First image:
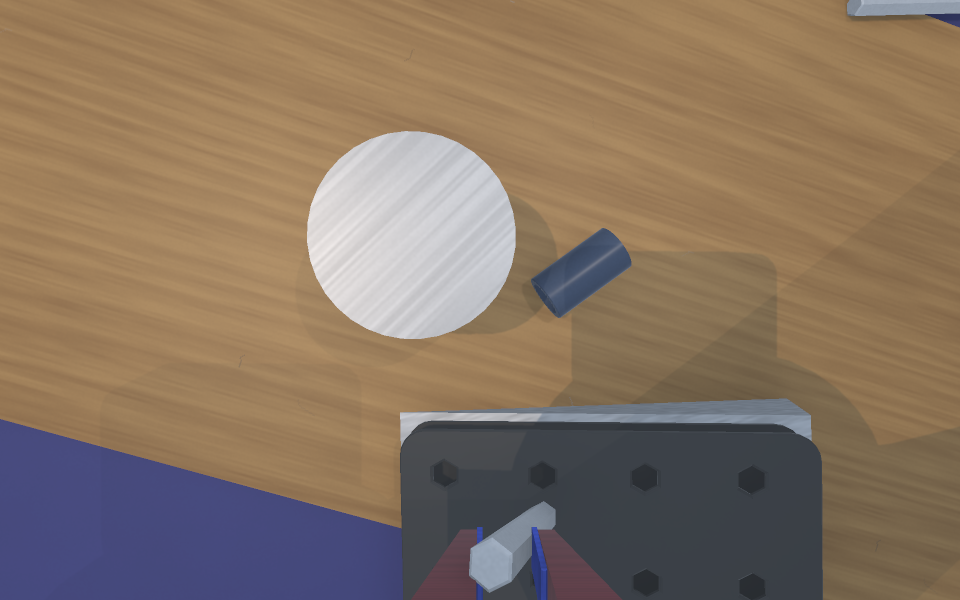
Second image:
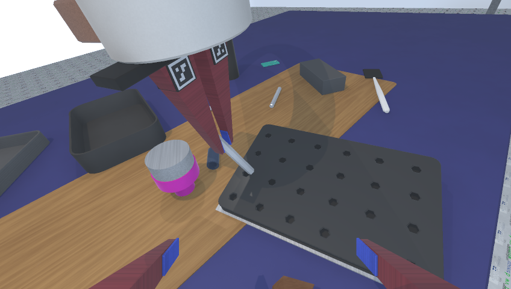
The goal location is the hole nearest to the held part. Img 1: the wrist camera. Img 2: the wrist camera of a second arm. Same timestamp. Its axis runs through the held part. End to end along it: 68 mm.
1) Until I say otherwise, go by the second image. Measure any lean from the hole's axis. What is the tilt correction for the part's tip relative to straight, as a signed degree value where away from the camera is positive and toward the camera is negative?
+8°
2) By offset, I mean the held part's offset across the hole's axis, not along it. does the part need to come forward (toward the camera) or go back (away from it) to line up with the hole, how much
back, 6 mm
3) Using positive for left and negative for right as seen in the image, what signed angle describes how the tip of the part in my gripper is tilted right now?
-18°
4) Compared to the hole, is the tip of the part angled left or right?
Right.
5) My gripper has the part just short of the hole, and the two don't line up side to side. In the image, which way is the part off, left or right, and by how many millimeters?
Right, 6 mm
